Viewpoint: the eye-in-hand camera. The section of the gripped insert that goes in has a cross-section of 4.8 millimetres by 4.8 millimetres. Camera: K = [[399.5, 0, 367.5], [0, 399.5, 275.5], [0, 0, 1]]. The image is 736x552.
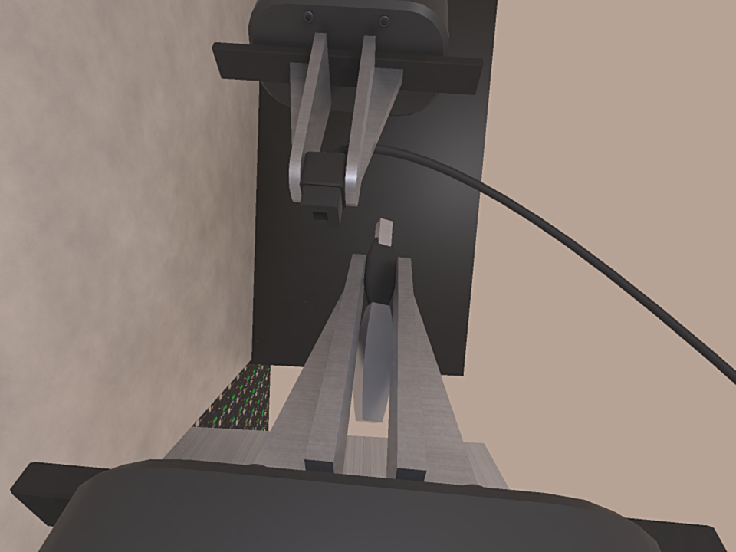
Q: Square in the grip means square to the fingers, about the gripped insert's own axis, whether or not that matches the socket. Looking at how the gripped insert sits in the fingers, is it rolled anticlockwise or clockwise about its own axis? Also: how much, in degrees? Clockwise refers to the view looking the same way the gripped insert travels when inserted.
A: Can't tell exactly from this view: somewhere between 49 degrees clockwise and 15 degrees clockwise. A closer look or another angle would help.
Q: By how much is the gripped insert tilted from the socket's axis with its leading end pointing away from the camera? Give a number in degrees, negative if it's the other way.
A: -1
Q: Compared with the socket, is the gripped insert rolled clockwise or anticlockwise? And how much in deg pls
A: Unclear from this view: probably between 46 degrees clockwise and 12 degrees clockwise. I'd look again from closer, or from another side.
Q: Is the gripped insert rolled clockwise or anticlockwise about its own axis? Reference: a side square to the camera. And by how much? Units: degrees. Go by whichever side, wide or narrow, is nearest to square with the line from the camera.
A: Can't tell exactly from this view: somewhere between 43 degrees clockwise and 9 degrees clockwise. A closer look or another angle would help.
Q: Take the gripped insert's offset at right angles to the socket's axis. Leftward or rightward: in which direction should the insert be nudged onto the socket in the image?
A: Leftward
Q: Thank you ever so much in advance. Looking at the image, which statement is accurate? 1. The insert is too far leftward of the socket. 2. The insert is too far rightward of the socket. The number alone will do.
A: 2
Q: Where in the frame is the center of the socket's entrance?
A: (320, 216)
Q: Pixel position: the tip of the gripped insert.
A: (384, 222)
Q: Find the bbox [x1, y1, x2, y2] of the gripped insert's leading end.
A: [376, 217, 392, 227]
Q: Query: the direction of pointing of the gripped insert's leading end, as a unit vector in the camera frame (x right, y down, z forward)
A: [0.08, -0.91, 0.41]
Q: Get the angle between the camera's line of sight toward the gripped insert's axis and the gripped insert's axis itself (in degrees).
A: 58
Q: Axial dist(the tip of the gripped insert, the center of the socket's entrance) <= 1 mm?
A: yes
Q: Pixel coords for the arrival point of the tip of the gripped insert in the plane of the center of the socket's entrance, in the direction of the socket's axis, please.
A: (384, 222)
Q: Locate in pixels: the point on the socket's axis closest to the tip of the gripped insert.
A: (320, 216)
